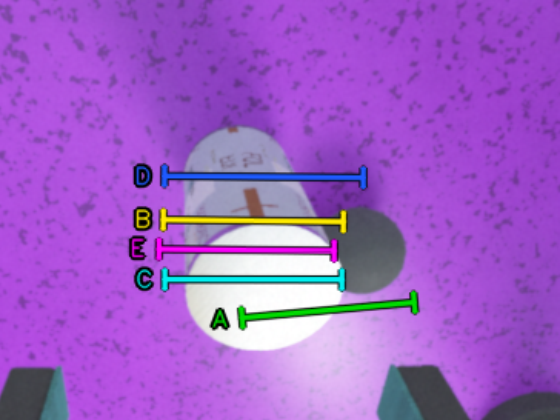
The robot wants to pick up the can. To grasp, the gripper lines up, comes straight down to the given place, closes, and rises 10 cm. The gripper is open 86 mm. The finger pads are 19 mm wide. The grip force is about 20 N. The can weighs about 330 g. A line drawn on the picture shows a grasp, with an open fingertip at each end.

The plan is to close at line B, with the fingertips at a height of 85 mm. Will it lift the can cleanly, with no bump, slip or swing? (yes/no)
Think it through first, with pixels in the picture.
Open fingertips: (163, 219) and (343, 221)
Way in: clear.
The fingers overlap it by 37 mm from their tips.
Width at the pads: 64 mm
Once gripped, the pads press on it about 10° from head-on.
Weight: about 330 g
Center of mass: (247, 221), 13 mm horizontally from the middle of where it's gripped
The pads can hold that.
Answer: yes
